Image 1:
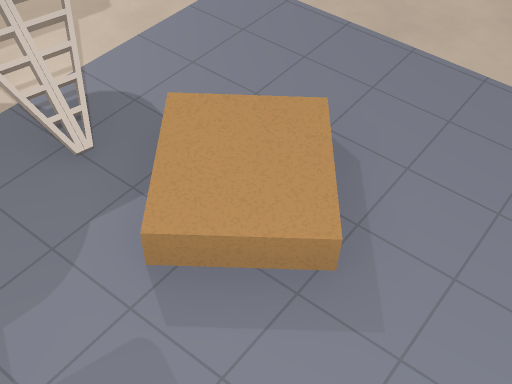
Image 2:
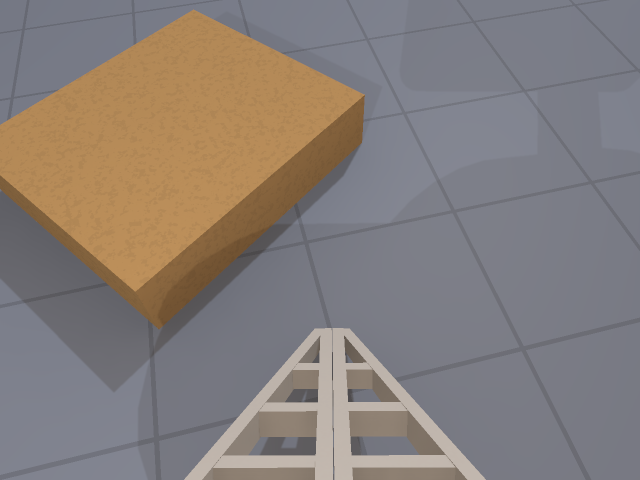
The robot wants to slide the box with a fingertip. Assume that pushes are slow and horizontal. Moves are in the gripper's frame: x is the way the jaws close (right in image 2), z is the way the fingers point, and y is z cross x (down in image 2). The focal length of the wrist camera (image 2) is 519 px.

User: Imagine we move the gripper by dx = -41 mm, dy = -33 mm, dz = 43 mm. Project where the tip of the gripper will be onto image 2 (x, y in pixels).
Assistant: (211, 190)

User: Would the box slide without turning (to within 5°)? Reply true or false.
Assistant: true

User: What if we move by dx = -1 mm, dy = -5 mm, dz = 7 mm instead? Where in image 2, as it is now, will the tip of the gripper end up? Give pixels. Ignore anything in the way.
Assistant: (329, 306)
